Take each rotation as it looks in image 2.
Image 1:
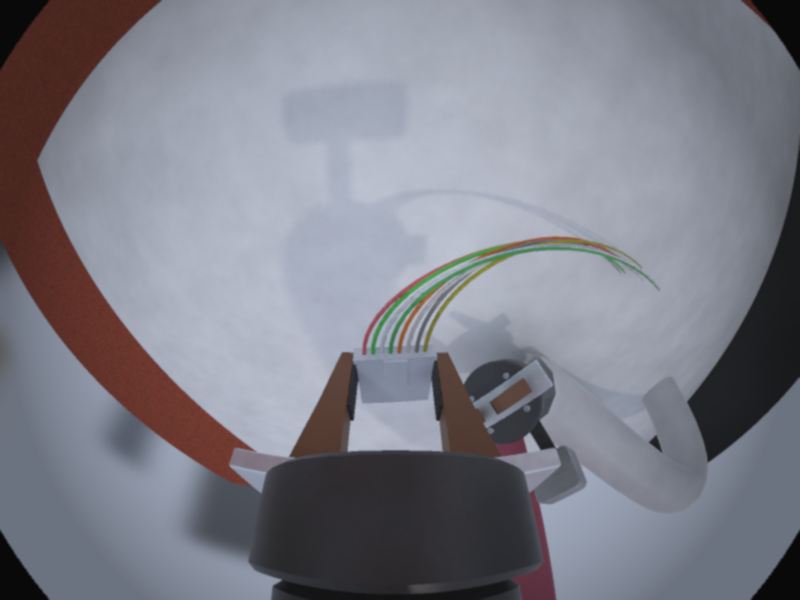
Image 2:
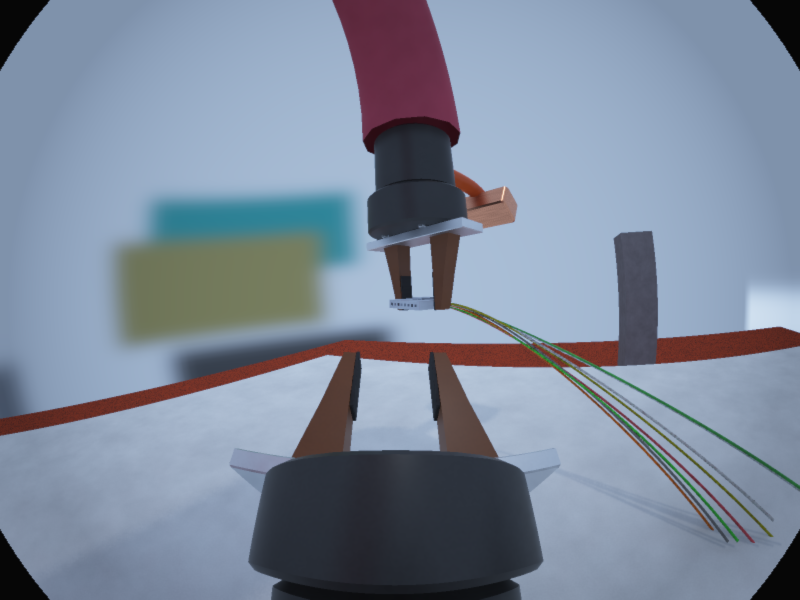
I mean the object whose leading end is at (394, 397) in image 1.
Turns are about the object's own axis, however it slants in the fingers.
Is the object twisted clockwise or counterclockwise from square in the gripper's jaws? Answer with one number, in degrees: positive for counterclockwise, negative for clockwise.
-4
